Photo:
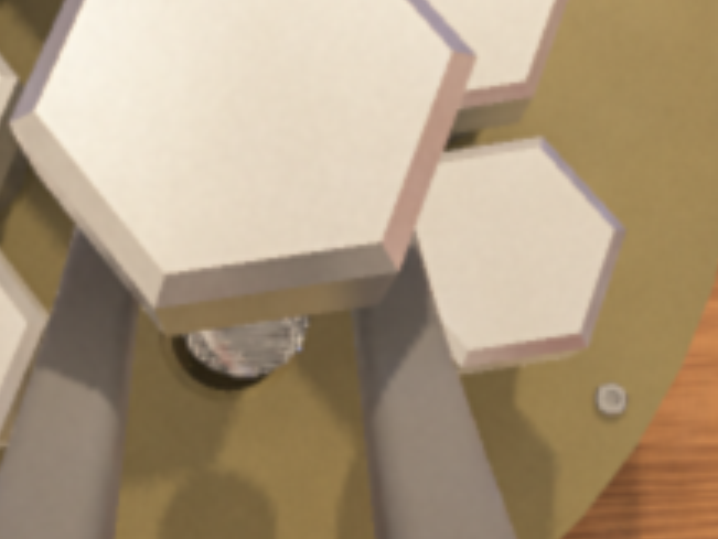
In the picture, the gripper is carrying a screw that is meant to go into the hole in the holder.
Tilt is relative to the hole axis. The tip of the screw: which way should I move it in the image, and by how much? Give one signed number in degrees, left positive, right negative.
-3°

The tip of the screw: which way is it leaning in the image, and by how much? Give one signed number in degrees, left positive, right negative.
3°

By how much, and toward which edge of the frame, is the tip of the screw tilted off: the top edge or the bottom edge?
2° toward the bottom edge

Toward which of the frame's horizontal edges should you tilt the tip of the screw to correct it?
Toward the top edge

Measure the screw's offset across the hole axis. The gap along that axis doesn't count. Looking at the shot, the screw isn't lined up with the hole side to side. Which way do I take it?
Left

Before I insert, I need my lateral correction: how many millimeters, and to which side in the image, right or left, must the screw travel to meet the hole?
4.1 mm, left

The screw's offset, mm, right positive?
4.1 mm
